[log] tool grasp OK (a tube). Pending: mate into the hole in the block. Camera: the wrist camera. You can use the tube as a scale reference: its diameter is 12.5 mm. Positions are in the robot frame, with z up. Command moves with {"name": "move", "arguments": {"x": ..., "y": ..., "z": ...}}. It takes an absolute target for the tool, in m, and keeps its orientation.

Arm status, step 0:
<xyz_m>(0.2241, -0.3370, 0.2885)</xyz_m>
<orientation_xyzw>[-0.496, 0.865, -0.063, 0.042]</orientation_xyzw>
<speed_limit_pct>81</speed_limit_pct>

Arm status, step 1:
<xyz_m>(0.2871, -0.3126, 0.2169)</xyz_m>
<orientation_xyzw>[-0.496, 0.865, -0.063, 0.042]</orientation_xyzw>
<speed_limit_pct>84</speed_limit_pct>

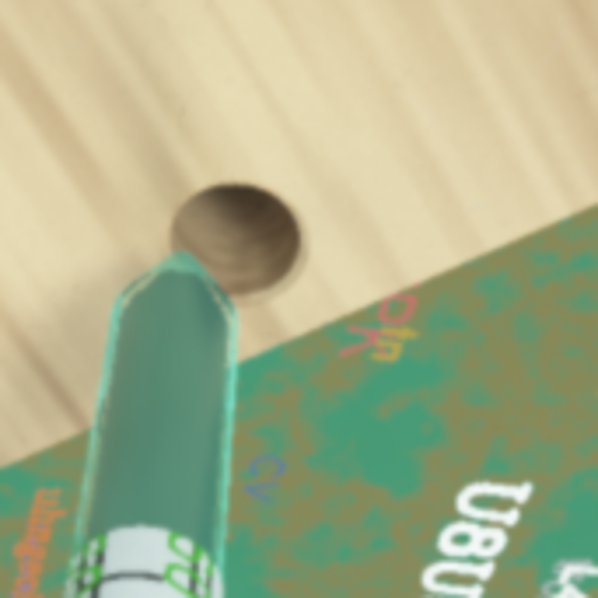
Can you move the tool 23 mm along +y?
{"name": "move", "arguments": {"x": 0.2871, "y": -0.2896, "z": 0.2169}}
